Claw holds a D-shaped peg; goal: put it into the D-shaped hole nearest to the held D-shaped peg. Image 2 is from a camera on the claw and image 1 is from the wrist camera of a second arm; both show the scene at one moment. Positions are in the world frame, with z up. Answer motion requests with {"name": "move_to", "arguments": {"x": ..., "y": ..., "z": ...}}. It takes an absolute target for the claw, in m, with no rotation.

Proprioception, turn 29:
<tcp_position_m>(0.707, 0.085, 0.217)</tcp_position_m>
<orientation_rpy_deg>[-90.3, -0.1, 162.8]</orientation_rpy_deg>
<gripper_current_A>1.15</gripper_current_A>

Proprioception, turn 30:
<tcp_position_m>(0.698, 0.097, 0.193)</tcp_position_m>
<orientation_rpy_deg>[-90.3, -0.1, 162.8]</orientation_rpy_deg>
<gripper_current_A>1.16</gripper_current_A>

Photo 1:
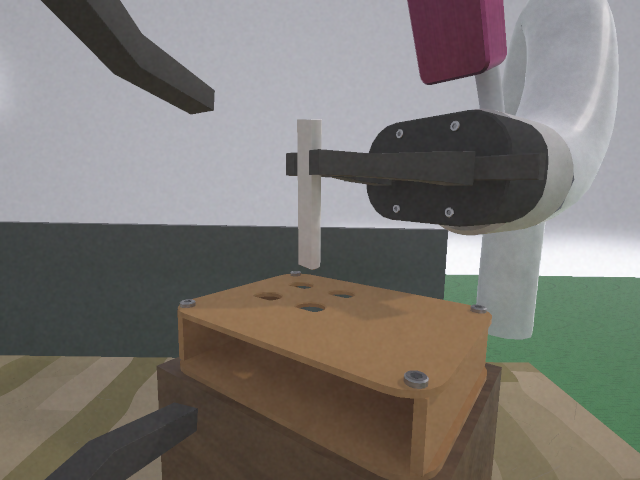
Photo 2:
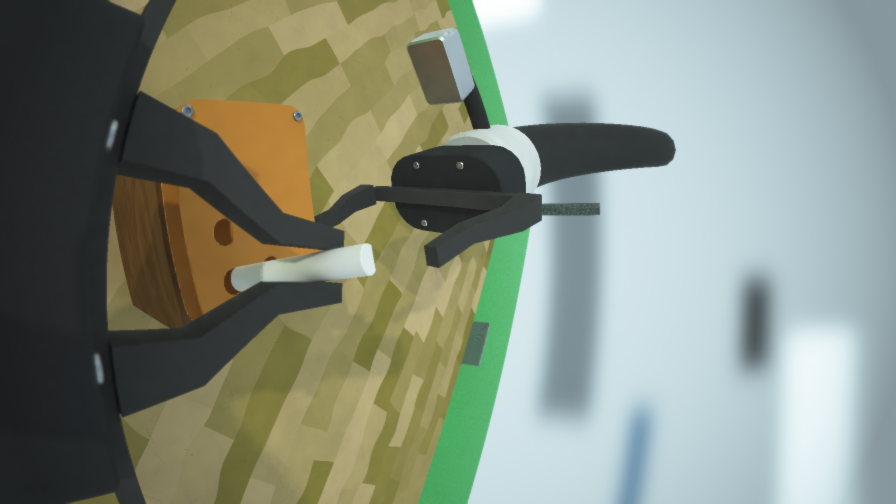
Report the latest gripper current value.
1.16 A

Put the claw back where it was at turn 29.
{"name": "move_to", "arguments": {"x": 0.707, "y": 0.085, "z": 0.217}}
